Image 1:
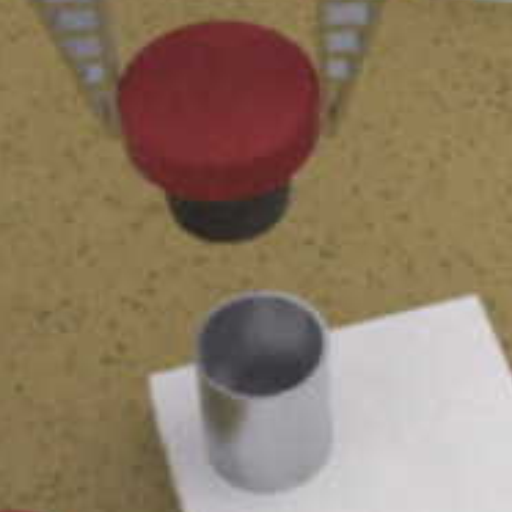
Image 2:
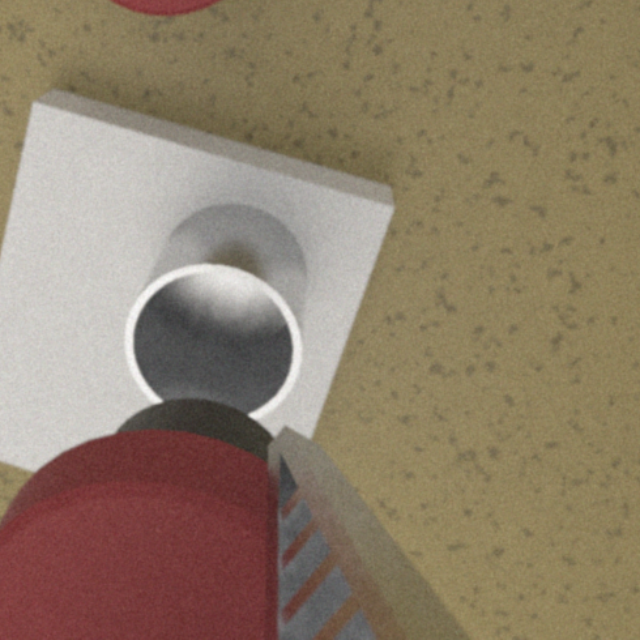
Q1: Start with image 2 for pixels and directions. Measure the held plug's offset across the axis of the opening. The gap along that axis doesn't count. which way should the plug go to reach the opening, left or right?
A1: left
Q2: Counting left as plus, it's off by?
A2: -2.9 mm
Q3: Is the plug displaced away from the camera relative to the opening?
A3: No
